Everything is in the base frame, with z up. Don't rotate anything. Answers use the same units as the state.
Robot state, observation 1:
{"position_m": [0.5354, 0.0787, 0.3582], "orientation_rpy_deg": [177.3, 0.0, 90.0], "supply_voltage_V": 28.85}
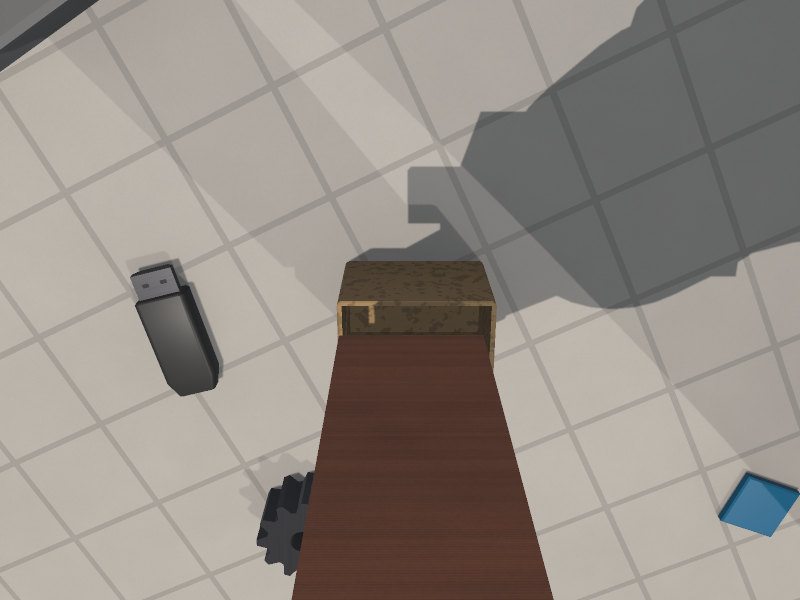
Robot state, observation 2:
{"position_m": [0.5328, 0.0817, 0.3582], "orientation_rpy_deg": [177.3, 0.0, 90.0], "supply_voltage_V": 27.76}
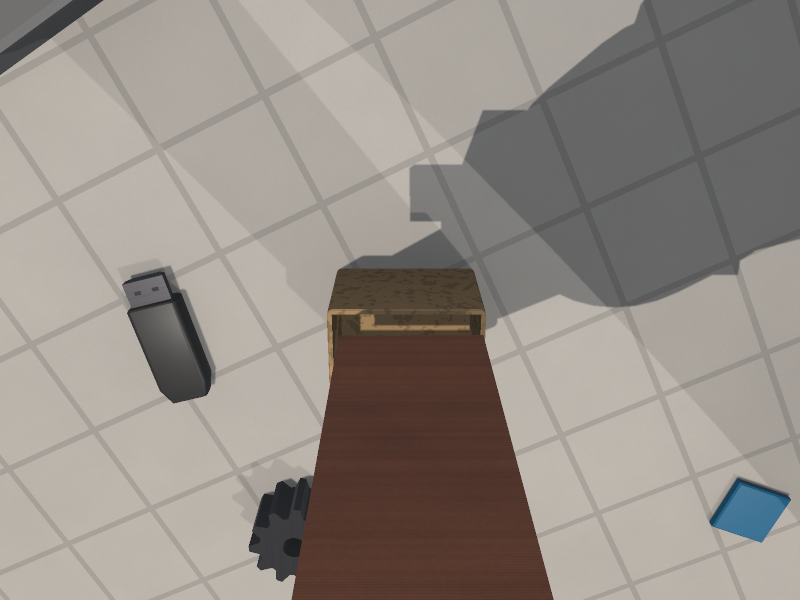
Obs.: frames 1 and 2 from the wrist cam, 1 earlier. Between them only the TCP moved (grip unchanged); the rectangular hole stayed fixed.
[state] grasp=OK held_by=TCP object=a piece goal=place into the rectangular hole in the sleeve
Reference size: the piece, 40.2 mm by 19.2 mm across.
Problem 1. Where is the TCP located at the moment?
[0.5328, 0.0817, 0.3582]
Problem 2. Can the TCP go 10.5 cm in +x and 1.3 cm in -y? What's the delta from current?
[0.1050, -0.0130, 0.0000]
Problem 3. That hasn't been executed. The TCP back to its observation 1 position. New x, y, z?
[0.5354, 0.0787, 0.3582]
